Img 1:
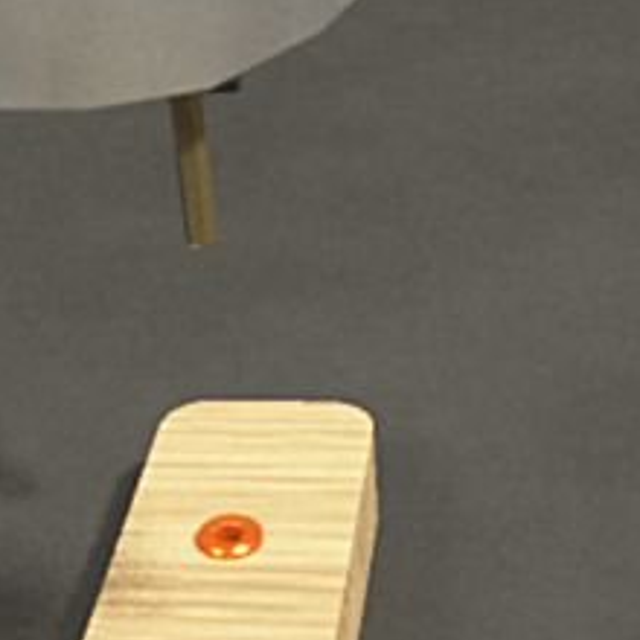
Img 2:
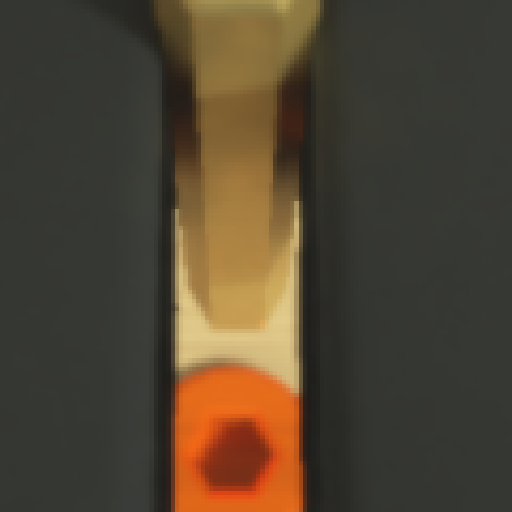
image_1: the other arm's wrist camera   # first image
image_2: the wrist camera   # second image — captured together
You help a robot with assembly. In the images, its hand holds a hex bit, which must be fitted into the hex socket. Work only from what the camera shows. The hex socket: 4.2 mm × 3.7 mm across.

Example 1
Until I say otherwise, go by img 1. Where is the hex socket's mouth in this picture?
[229, 531]
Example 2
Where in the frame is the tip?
[201, 241]
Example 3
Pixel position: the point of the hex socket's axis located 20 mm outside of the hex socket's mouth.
[213, 401]
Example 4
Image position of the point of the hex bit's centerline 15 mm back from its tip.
[187, 122]
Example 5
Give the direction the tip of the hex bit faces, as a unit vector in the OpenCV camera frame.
[0.04, 0.80, 0.59]
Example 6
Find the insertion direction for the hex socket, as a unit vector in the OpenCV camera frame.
[0.04, 0.80, 0.59]
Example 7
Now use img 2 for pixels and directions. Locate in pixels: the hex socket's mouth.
[231, 453]
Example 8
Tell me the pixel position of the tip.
[237, 286]
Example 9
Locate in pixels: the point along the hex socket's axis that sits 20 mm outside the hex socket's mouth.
[231, 411]
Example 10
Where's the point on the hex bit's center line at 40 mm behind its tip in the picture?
[237, 53]
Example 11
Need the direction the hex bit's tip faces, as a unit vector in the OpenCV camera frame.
[0.00, 0.30, 0.95]
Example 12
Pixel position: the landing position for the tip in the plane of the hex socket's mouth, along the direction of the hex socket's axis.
[237, 402]
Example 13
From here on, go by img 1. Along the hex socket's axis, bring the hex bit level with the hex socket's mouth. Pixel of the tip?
[234, 520]
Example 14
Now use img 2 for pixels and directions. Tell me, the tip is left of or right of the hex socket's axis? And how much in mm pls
0 mm
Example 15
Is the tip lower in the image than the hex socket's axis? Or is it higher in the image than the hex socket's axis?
higher
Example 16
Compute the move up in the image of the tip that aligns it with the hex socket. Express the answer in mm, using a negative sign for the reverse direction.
-2
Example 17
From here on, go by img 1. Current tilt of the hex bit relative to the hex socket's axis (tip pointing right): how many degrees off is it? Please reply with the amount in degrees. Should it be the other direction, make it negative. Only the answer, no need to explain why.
0
